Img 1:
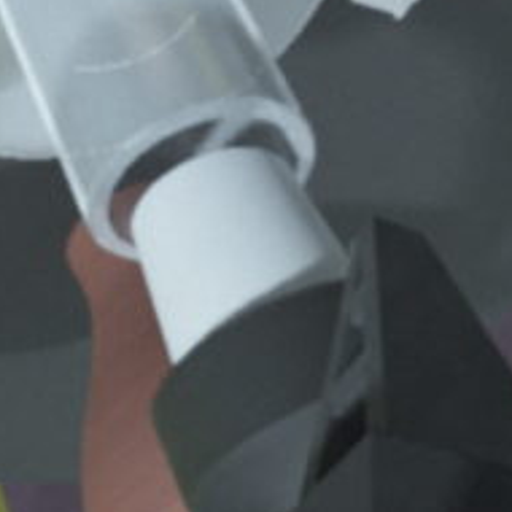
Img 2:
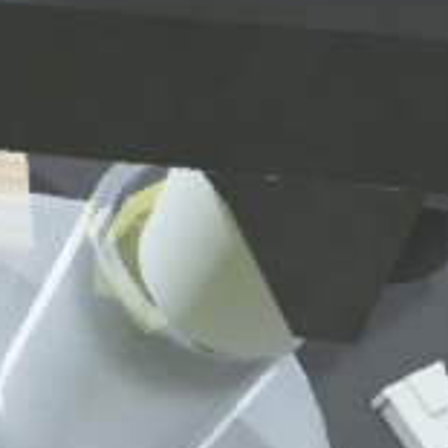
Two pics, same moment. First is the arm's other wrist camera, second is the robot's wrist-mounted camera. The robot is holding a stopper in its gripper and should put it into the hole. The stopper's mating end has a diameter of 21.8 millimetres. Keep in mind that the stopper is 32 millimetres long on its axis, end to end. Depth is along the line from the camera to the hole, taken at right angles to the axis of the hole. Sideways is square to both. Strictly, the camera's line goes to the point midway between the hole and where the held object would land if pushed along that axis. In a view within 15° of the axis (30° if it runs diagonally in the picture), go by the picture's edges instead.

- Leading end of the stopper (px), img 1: [214, 207]
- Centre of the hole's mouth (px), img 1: [206, 189]
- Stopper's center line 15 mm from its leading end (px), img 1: [266, 316]
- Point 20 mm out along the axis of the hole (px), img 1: [278, 341]
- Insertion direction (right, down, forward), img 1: [-0.42, -0.84, 0.33]
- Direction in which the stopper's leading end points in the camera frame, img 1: [-0.42, -0.84, 0.33]
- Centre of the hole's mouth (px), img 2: [212, 250]
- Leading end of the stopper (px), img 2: [226, 277]
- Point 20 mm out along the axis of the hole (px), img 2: [305, 119]
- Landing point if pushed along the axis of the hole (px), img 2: [225, 278]
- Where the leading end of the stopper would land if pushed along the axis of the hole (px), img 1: [213, 206]

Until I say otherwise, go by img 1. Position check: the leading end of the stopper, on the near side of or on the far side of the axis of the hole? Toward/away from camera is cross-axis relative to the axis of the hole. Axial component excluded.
Far side

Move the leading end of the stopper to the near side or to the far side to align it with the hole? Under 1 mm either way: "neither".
Near side
